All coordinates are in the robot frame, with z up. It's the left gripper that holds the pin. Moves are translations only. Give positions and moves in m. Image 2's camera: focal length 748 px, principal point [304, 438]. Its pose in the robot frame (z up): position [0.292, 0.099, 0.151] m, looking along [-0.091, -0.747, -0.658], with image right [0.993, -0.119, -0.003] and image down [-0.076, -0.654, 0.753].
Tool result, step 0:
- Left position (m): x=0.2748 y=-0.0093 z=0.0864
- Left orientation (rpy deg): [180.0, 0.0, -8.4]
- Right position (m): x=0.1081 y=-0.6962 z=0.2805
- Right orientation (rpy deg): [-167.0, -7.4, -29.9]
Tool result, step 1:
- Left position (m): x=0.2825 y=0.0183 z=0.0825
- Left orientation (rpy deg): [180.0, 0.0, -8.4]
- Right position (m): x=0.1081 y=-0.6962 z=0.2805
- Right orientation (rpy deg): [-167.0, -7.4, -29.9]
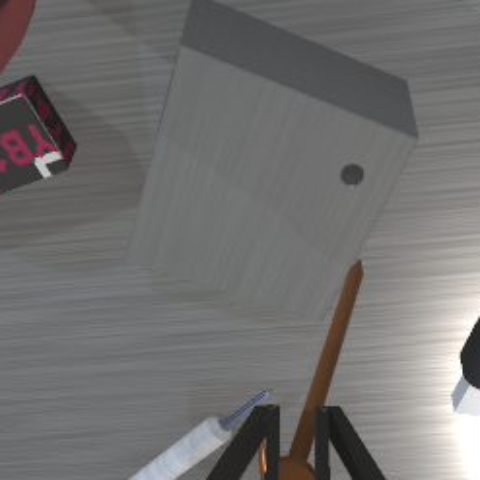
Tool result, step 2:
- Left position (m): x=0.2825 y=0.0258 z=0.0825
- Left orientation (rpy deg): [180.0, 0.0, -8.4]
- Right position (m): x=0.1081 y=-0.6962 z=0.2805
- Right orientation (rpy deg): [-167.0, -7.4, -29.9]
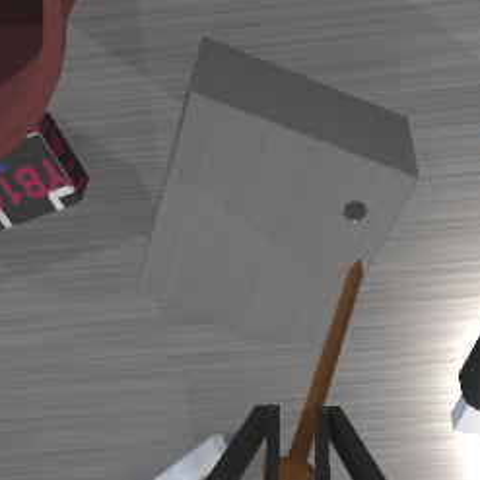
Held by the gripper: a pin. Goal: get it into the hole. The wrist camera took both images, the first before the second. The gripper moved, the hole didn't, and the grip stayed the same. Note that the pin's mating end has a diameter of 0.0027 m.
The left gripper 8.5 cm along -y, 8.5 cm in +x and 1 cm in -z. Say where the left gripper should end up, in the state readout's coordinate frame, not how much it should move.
x=0.3675 y=-0.0592 z=0.0725

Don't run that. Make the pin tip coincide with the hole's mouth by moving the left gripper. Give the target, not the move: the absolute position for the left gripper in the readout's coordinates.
x=0.2823 y=0.0242 z=0.0645
